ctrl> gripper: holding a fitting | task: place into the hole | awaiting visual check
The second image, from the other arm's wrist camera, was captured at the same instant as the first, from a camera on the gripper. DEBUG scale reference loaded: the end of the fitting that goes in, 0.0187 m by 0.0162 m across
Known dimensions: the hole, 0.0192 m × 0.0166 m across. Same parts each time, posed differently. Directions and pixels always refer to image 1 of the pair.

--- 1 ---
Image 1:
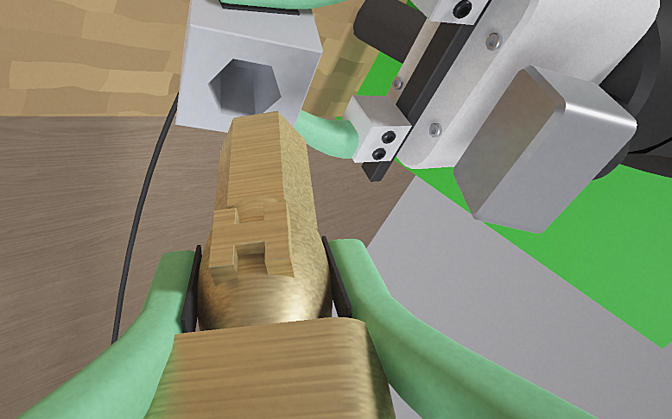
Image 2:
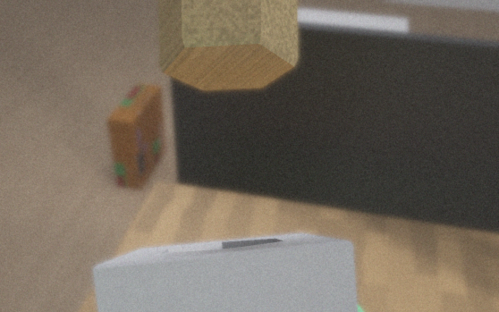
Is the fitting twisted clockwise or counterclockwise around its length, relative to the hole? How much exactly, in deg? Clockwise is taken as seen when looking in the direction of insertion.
counterclockwise, 24°
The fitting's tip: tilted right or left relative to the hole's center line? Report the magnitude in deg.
right, 3°
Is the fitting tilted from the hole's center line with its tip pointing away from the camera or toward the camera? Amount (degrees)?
away, 6°
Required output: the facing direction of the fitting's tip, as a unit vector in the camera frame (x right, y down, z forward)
[-0.01, -0.67, 0.74]
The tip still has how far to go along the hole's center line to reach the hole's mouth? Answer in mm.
23.4 mm

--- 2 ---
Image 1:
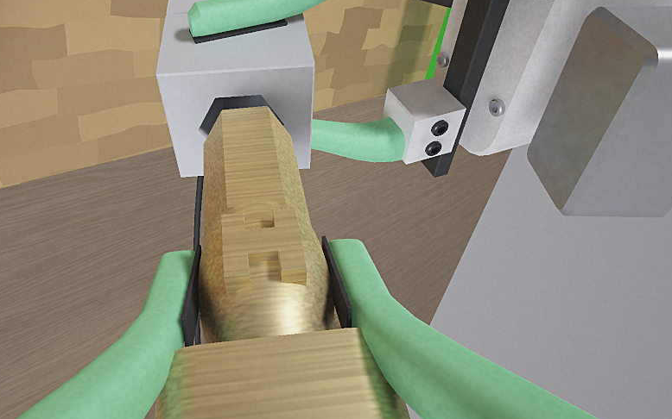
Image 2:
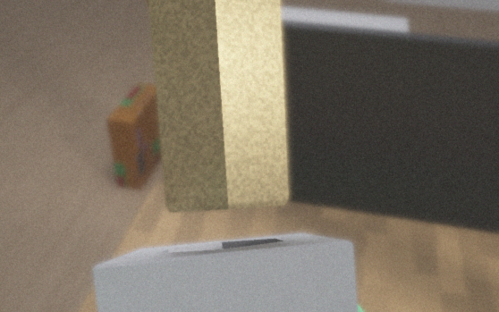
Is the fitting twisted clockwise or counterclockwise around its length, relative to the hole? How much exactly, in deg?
0°
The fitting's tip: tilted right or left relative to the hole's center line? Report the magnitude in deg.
left, 2°
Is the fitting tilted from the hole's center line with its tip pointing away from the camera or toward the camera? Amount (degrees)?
away, 2°
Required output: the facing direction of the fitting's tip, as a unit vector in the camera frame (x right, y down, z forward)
[-0.10, -0.71, 0.69]
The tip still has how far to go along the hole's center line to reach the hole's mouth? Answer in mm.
5.1 mm

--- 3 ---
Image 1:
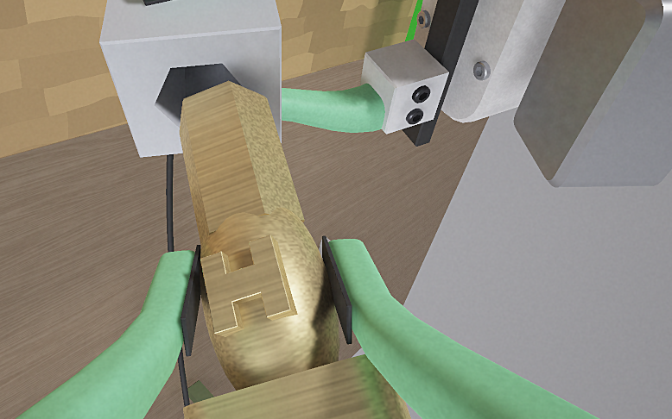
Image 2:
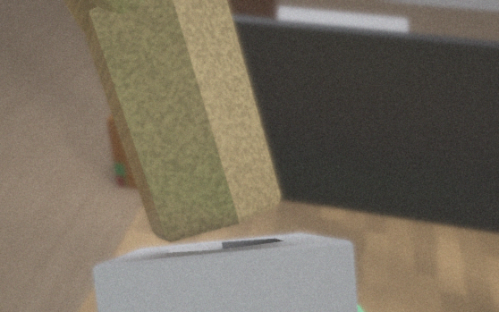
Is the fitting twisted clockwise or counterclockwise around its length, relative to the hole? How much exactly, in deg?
counterclockwise, 17°
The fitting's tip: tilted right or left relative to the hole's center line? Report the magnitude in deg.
left, 8°
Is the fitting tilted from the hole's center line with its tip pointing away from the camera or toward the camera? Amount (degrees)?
toward, 11°
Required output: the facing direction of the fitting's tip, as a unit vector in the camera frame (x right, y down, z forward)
[-0.24, -0.87, 0.43]
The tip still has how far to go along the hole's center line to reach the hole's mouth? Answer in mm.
3.5 mm

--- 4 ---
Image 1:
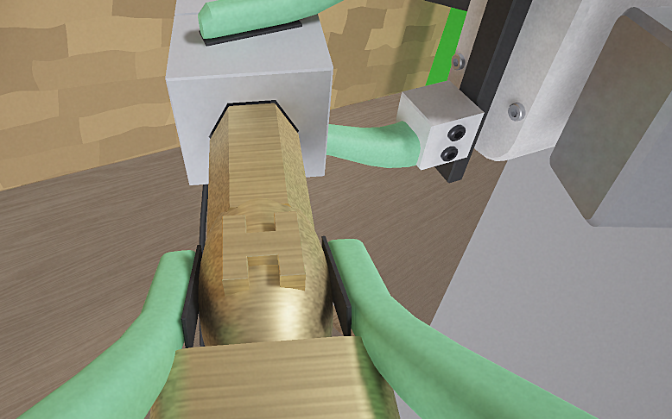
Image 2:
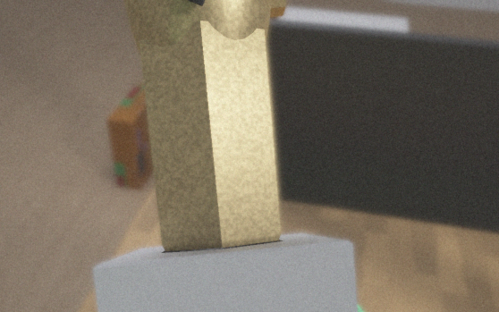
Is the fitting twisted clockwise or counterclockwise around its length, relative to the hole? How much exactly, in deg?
0°
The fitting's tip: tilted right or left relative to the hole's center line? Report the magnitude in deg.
0°
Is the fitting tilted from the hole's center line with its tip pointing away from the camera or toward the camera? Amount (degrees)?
0°
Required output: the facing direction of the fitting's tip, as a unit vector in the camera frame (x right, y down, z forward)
[-0.06, -0.74, 0.67]
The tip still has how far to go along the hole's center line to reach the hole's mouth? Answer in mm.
0.1 mm

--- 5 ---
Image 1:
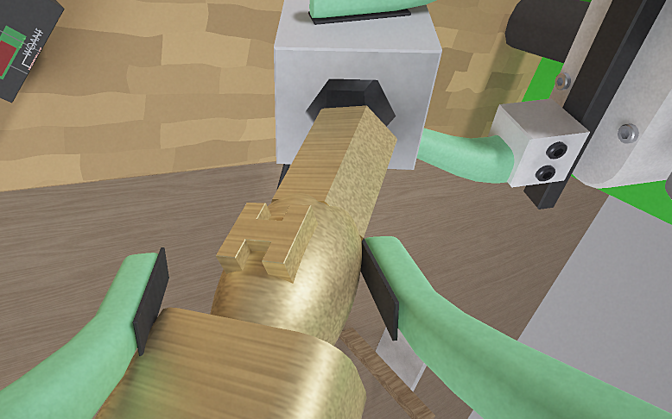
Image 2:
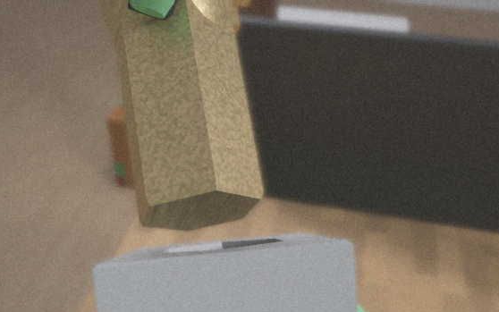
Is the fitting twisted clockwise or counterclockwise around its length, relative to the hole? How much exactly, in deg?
counterclockwise, 17°
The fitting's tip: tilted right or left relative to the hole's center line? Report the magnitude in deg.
right, 16°
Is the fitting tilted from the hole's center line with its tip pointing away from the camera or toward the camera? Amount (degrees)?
toward, 2°
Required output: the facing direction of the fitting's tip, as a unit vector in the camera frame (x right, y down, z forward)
[0.38, -0.69, 0.62]
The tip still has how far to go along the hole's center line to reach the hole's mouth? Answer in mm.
4.8 mm
